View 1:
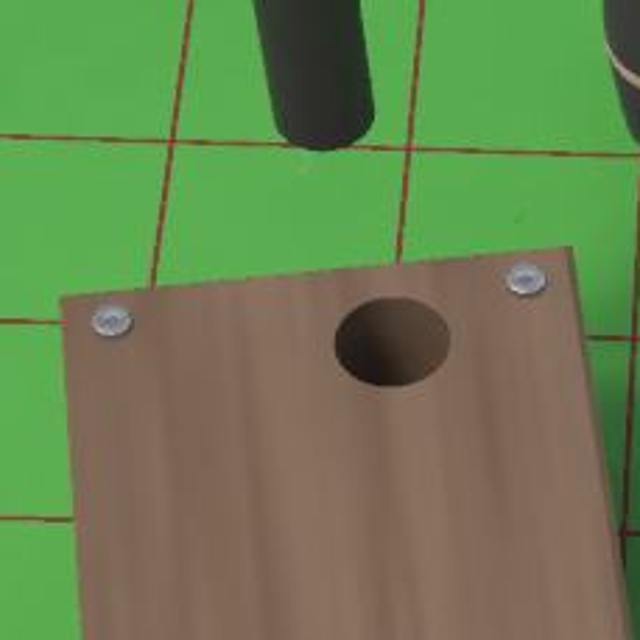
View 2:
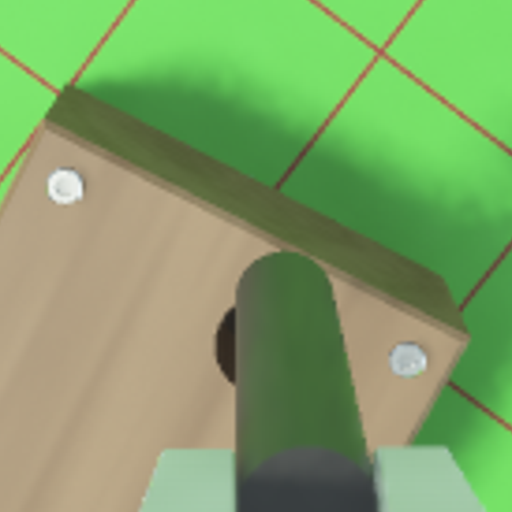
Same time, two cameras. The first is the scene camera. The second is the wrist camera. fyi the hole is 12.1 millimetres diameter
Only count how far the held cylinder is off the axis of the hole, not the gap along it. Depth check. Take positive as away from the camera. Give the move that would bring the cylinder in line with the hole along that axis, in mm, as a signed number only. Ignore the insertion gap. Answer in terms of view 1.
-9.8
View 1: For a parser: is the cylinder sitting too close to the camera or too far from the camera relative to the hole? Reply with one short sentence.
It is too far from the camera.
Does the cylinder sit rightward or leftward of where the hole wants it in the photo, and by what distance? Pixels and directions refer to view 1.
Leftward, 3.3 mm
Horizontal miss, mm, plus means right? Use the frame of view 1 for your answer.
-3.3 mm
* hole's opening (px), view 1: (392, 341)
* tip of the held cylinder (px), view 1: (324, 113)
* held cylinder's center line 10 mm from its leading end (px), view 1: (312, 41)
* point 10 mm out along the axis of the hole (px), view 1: (383, 278)
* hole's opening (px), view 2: (267, 345)
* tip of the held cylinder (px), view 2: (284, 299)
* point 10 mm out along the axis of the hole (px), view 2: (269, 366)
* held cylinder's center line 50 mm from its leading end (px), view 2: (297, 422)
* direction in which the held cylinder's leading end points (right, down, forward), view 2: [-0.03, -0.26, 0.97]
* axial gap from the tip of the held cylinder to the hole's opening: 24.1 mm
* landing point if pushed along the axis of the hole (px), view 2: (279, 256)
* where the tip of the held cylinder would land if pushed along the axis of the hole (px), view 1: (349, 273)
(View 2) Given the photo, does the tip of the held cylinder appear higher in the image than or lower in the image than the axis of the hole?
higher
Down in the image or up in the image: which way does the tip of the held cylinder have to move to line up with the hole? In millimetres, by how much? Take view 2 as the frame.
down, 10.3 mm
